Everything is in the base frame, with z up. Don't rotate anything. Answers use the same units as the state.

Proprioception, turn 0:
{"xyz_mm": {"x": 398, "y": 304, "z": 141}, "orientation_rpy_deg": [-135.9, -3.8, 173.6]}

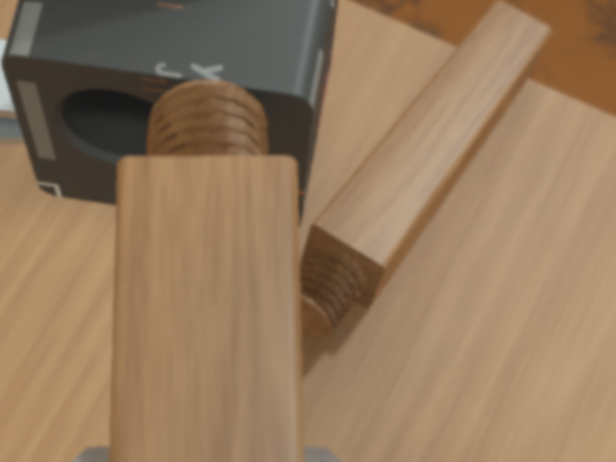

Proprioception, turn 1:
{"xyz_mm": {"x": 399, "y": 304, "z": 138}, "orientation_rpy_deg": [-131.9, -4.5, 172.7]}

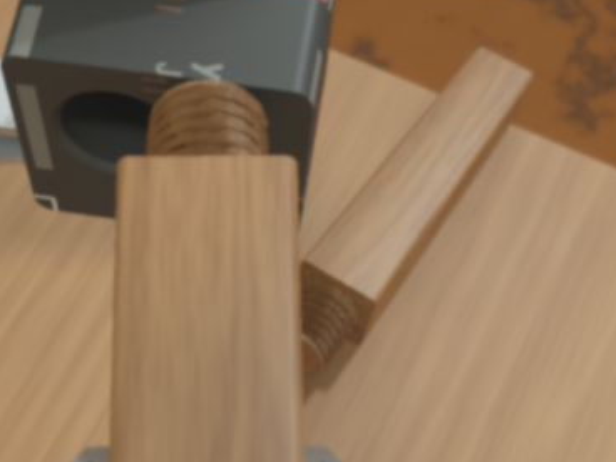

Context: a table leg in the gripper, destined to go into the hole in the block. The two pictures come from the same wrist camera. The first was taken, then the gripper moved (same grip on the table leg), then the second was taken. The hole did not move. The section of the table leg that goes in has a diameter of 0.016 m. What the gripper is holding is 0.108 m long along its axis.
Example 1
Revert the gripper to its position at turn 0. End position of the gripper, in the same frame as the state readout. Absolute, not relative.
{"x": 398, "y": 304, "z": 141}
